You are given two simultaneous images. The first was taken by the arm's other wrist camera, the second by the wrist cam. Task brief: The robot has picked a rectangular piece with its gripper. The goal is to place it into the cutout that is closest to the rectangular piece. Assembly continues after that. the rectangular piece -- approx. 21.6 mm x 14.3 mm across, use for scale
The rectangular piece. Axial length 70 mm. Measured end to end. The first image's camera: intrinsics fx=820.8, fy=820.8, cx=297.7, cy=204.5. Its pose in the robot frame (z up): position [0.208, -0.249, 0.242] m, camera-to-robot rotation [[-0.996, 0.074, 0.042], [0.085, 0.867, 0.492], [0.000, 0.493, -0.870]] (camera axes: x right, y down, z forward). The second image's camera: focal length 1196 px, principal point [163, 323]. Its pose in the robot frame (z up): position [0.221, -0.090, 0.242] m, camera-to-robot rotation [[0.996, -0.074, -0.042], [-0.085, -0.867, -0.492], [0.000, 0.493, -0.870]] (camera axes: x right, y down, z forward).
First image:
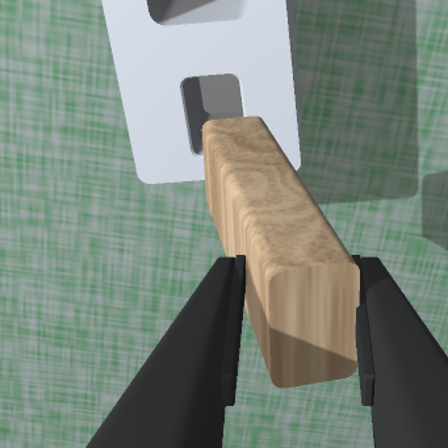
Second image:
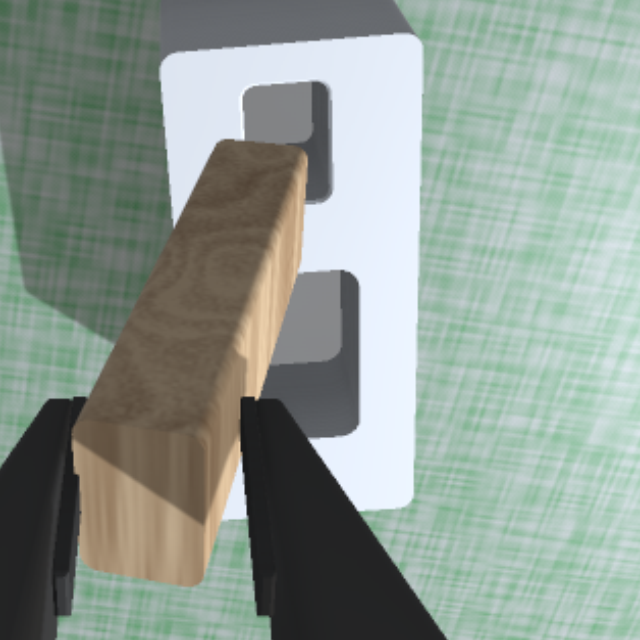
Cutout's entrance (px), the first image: [215, 117]
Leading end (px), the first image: [235, 162]
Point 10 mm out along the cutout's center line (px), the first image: [211, 133]
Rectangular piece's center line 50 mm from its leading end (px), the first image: [285, 266]
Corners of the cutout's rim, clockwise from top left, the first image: [180, 79], [238, 74], [248, 152], [193, 157]
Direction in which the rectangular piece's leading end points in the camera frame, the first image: [-0.25, -0.41, 0.88]
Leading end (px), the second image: [258, 206]
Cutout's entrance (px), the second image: [287, 145]
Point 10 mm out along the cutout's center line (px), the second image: [292, 167]
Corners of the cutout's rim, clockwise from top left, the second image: [241, 87], [328, 80], [330, 200], [248, 206]
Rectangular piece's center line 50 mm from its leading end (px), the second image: [182, 397]
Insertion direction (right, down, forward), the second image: [0.00, -0.49, 0.87]
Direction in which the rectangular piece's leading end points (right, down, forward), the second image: [0.25, -0.54, 0.81]
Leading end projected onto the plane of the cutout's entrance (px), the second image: [248, 145]
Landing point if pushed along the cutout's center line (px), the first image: [241, 117]
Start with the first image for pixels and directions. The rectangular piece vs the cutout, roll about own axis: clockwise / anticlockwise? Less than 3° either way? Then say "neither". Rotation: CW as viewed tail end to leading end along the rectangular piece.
Clockwise
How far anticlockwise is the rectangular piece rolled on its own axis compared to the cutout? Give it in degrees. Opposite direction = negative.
-5
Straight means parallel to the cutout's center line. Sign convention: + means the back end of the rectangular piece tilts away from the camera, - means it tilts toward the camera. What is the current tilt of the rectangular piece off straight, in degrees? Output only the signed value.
-7
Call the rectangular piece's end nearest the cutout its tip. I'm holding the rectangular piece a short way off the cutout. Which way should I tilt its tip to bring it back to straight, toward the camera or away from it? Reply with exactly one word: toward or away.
toward
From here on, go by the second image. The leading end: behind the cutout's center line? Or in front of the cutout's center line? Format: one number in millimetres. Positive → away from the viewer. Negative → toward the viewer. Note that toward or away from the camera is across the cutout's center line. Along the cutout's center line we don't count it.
-1.6
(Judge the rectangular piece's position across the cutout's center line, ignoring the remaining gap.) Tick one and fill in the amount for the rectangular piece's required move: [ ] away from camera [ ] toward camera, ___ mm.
Away from camera, 1.6 mm
